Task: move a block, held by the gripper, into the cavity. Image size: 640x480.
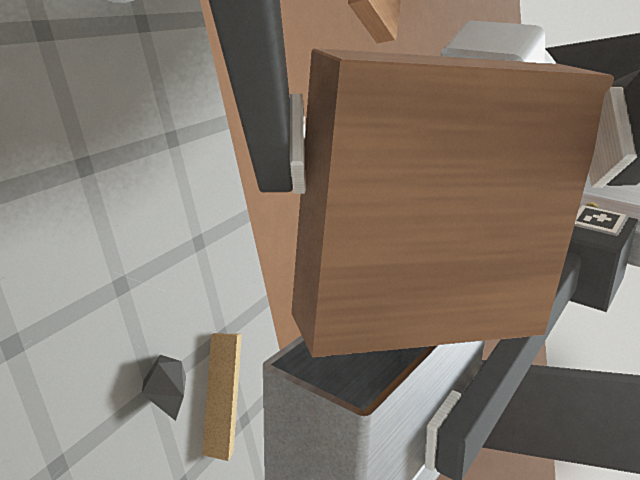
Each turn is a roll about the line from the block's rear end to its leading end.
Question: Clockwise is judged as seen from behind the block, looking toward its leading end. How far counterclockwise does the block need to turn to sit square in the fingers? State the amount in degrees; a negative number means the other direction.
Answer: -16
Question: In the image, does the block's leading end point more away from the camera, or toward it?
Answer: Away
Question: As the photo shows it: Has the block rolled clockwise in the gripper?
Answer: No
